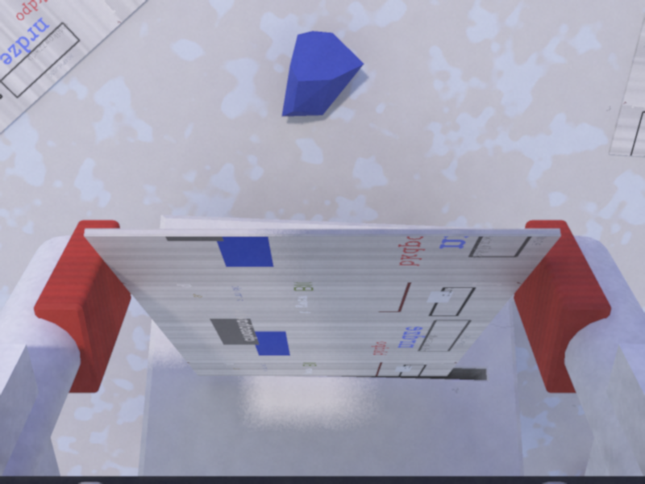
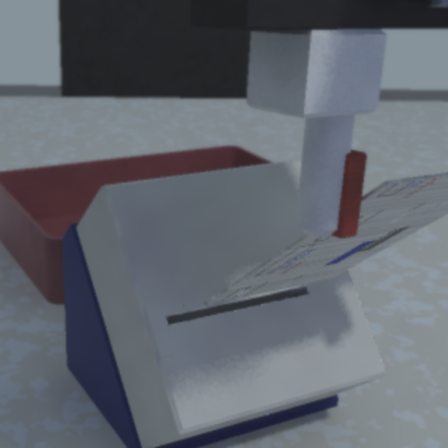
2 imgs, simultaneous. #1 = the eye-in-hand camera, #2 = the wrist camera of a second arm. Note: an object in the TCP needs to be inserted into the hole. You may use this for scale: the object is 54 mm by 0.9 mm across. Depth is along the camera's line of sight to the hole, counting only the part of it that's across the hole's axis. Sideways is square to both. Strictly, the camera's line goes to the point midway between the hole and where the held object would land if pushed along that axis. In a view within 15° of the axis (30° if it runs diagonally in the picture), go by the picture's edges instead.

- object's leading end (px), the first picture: (322, 374)
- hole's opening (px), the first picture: (365, 370)
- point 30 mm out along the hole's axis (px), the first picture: (386, 343)
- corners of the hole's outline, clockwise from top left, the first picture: (241, 361), (486, 368), (487, 380), (240, 373)
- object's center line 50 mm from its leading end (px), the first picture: (322, 314)
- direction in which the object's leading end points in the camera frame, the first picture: [0.00, 0.35, 0.94]
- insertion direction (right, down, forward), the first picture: [-0.08, 0.33, 0.94]
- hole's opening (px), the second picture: (240, 304)
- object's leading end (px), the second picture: (270, 290)
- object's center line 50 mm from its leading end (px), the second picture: (368, 231)
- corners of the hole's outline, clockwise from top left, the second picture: (166, 316), (306, 286), (309, 293), (168, 324)
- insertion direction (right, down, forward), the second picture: [-0.33, 0.29, 0.90]
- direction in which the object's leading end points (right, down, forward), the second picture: [-0.40, 0.29, 0.87]
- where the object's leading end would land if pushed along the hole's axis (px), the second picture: (264, 294)
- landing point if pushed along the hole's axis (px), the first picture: (320, 377)
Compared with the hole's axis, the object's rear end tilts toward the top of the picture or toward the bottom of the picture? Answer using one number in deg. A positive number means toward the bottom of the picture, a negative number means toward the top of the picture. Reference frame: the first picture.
-1
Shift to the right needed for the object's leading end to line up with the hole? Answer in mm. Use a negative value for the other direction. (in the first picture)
10.0
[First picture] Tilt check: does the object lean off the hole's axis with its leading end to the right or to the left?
right
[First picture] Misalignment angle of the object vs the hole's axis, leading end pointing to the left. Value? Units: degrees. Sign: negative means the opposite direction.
-5
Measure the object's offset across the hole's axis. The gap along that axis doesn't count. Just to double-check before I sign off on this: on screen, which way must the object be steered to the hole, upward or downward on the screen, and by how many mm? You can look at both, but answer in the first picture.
Upward, 1.6 mm
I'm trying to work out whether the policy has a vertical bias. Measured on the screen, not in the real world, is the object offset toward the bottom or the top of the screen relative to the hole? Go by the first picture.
Bottom
